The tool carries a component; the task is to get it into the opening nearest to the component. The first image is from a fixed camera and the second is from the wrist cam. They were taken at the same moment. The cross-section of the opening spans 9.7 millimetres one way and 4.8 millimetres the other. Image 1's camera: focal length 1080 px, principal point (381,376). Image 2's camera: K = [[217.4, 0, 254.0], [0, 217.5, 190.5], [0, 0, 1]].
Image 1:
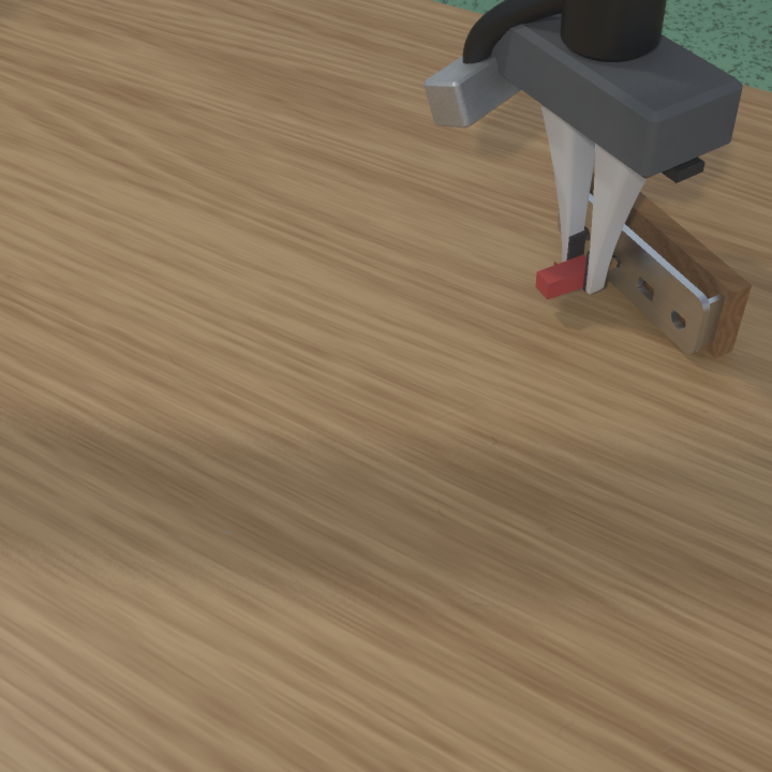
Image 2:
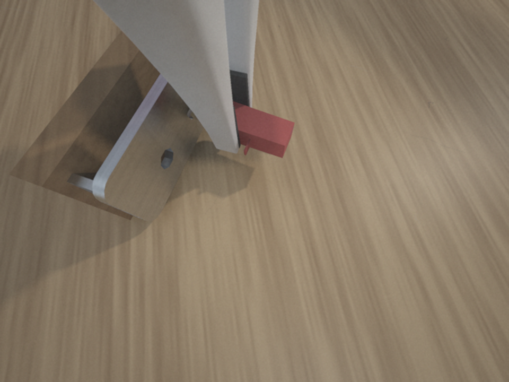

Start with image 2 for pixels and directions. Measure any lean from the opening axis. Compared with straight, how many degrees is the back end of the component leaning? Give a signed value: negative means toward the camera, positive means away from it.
-1.9°
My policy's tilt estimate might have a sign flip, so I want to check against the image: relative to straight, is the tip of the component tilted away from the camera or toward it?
The tip is tilted away from the camera.
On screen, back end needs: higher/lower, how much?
Higher, 2.6°
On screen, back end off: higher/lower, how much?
Lower, 2.6°
